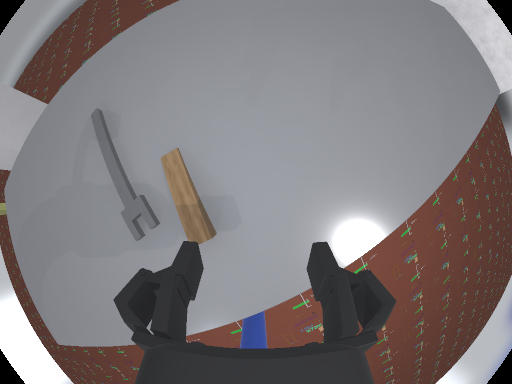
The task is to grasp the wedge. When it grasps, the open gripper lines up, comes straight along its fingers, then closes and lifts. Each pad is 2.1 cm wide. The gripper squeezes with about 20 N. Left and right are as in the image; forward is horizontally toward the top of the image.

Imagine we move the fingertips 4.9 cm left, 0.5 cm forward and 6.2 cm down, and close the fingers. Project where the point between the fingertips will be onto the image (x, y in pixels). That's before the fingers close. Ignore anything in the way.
(203, 230)

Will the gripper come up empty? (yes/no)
no
